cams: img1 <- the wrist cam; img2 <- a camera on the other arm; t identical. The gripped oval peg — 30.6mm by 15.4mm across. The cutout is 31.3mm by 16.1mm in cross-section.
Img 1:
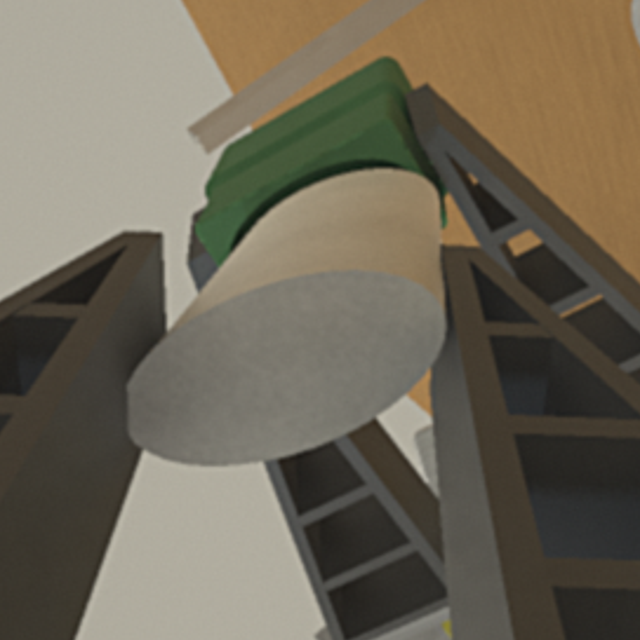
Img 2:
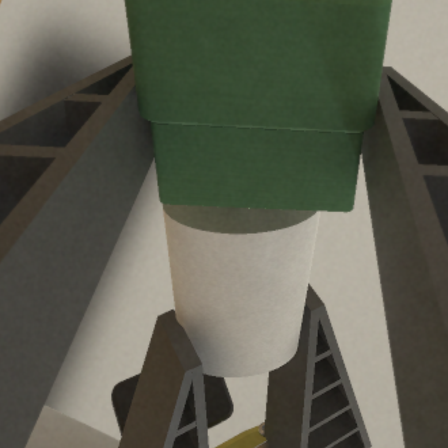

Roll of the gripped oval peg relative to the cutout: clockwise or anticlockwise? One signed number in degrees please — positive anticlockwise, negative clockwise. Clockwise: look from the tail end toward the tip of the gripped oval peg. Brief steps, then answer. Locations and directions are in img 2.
Across its tip, its midline runs from [163, 202] to [320, 199]
Matched to the cutout, that would run from [165, 195] to [320, 206]
So it's rolled about 7° clockwise
So: -7
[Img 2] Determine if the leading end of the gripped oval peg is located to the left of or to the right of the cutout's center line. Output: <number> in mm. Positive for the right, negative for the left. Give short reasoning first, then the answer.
Tip at [243, 200], cutout at [260, 174]
Gap along the axis ≈ 6.7 mm
Pushed straight in, it lands at [243, 174]
Its miss has a component of 17.3 px to the left
Scale that way ≈ 5.38 px/mm
Offset = 17.3 / 5.38 = 3.2 mm
So: -3.2
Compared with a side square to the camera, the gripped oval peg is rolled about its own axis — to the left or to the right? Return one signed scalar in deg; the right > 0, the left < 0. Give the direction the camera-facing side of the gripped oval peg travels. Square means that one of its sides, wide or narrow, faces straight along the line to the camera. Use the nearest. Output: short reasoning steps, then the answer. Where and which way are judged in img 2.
Across its tip, its midline runs from [163, 202] to [320, 199]
Square to the camera, that would run from [164, 200] to [320, 201]
So it's rolled about 2° to the right
So: 2
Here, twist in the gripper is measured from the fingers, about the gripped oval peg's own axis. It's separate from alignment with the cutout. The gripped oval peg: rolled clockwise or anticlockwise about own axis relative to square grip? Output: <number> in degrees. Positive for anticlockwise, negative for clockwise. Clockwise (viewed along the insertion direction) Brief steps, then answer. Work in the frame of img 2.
Across its tip, its midline runs from [163, 202] to [320, 199]
Square in the fingers, that would run from [169, 230] to [310, 174]
So it's rolled about 25° anticlockwise
So: 25
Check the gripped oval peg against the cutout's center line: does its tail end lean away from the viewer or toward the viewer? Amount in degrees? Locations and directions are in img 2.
8° away
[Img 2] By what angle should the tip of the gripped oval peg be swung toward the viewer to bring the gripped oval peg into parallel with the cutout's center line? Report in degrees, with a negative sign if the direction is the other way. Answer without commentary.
-8
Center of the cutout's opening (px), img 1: [321, 226]
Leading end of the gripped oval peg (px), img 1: [338, 232]
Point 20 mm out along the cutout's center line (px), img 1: [312, 275]
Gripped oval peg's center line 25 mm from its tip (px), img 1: [321, 273]
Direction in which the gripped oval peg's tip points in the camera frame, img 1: [0.04, -0.31, 0.95]
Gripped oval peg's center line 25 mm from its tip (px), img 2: [241, 271]
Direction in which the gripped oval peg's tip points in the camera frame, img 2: [0.11, -0.72, -0.69]
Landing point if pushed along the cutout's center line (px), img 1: [340, 217]
